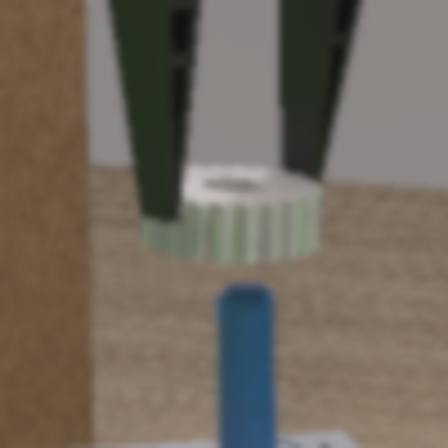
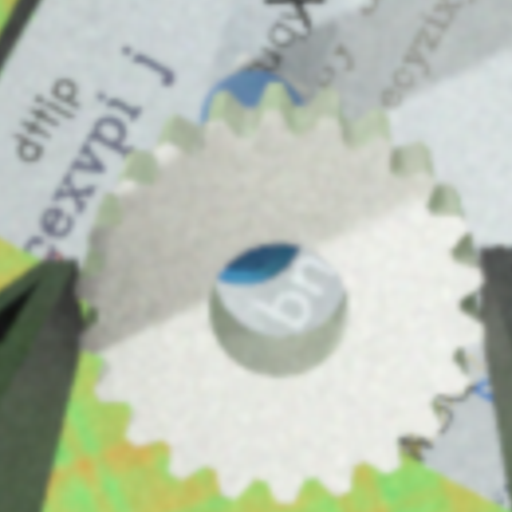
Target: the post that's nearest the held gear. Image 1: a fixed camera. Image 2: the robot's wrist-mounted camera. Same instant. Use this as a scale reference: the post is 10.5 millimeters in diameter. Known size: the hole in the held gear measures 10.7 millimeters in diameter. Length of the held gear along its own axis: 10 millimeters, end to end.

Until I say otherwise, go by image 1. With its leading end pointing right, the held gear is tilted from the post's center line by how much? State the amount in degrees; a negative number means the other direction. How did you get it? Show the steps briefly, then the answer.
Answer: Leading end at (230, 241)
10 mm back along its center line: (232, 185)
If it were straight, that would be at (229, 184)
The difference has a component of 2.8 px right
At about 5.81 px/mm, that's 2.8 / 5.81 = 0.5 mm
Its rear end leans asin(0.5 / 10) = 3° that way, so its leading end points left
Answer: -3

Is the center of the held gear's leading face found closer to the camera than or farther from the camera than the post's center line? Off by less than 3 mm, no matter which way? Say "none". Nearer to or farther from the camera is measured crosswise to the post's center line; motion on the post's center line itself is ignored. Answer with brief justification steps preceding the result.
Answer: Image 1: leading end at (230, 241), post at (245, 285)
Image 2: leading end at (281, 272), post at (242, 235)
Let g be the gap along the axis, d the offset away from image 1's camera, and s the offset to the right in image 1
s ≈ -2.6 mm
In image 1 it looks 7.7 mm out along the axis: 0.98 g + 0.21 d = 7.7
In image 2 it looks 2.6 mm out along the axis: 0.34 g + 0.76 d - 0.56 s = 2.6
Solving: g = 8.3 mm, d = -2.2 mm
Answer: none
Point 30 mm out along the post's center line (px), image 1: (244, 115)
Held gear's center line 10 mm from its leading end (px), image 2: (279, 310)
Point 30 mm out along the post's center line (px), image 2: (227, 379)
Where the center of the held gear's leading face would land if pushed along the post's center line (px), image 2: (283, 236)
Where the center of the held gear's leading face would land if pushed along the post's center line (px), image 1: (230, 288)

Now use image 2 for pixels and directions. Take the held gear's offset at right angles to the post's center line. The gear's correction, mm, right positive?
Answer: -3.5 mm

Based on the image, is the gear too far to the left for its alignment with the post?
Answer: No
